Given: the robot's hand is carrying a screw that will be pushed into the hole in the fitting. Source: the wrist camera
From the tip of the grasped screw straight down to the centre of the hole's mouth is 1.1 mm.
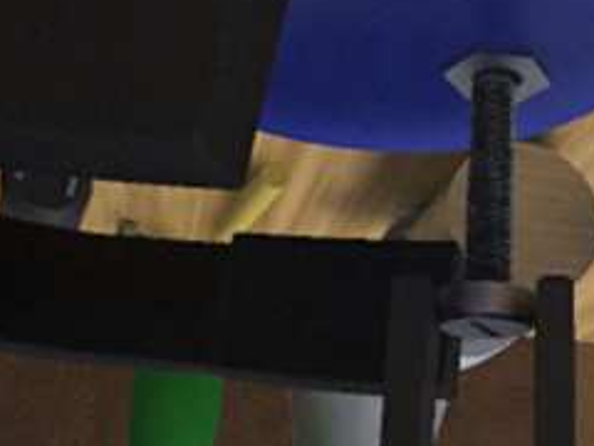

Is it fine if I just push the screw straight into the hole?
Yes. It's lined up and straight, so push it straight in.
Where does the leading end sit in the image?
(494, 85)
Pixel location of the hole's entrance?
(497, 79)
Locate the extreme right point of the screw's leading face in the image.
(516, 86)
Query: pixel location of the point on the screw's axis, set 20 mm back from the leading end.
(488, 229)
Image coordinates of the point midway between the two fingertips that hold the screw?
(485, 291)
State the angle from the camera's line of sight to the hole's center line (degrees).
61
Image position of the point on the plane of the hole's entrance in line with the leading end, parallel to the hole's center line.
(494, 78)
